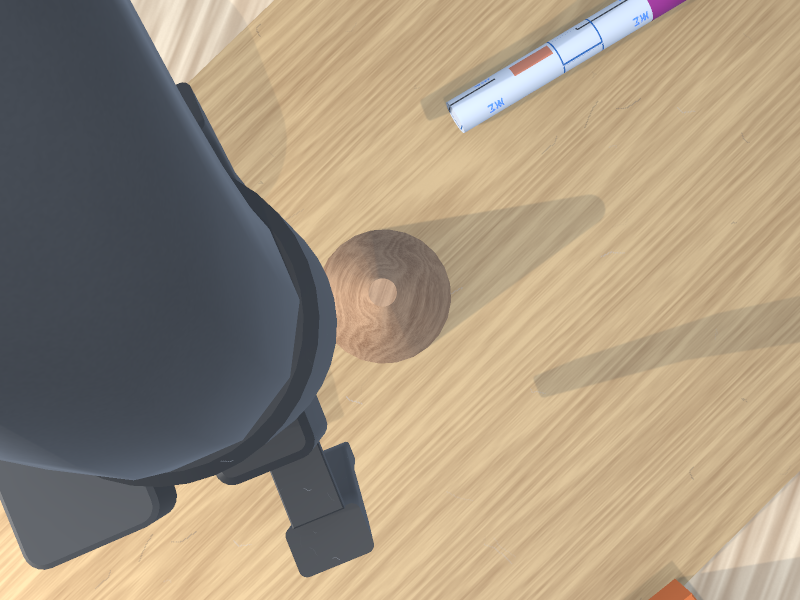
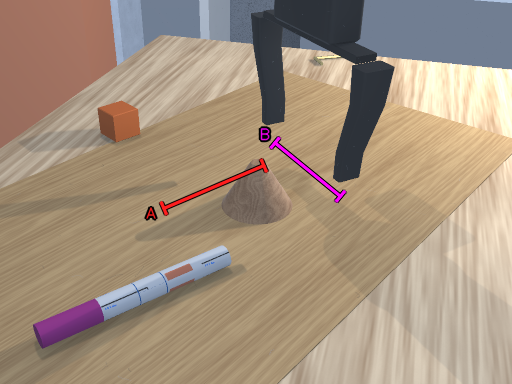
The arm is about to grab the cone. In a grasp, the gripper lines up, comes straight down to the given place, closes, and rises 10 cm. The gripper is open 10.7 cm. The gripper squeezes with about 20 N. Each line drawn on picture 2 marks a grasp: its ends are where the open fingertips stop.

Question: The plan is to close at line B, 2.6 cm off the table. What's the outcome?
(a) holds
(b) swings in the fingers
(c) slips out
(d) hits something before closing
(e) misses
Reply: e
